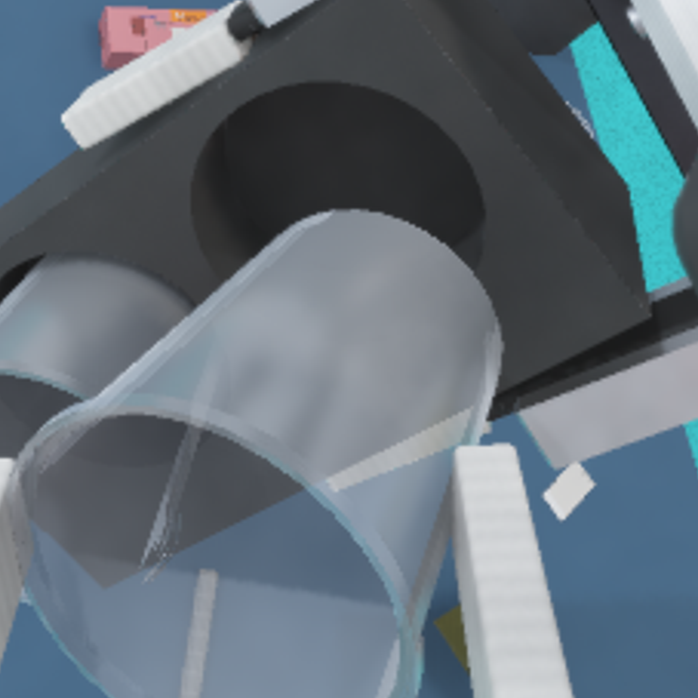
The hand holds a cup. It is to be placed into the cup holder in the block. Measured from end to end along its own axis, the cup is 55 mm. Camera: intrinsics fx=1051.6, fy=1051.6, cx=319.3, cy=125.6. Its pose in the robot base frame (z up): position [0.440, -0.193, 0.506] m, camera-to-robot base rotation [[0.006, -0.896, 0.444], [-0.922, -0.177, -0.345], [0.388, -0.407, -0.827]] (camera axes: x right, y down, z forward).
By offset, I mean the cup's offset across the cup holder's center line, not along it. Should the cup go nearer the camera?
Yes
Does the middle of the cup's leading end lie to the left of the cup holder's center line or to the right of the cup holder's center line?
Right
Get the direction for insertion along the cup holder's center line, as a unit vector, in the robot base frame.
[0.77, -0.40, -0.49]
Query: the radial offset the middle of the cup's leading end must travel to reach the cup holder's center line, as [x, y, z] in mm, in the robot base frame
[6.2, 10.1, 1.6]
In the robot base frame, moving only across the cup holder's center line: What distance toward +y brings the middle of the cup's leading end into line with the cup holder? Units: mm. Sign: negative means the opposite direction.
10
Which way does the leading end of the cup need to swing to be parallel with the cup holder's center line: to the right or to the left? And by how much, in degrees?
12.5° left
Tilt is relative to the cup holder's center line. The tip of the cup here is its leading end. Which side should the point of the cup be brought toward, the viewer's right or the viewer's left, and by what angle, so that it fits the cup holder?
The viewer's left, 12.5°
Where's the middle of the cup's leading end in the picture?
(372, 328)
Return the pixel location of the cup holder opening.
(334, 219)
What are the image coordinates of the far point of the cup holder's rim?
(304, 335)
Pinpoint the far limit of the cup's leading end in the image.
(344, 424)
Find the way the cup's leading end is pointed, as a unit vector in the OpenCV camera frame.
[0.39, -0.37, 0.85]
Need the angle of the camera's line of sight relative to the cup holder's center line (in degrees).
31.7
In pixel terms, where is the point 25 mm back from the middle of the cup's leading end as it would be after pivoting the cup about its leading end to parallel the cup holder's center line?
(347, 441)
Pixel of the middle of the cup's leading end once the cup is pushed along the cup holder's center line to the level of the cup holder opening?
(386, 266)
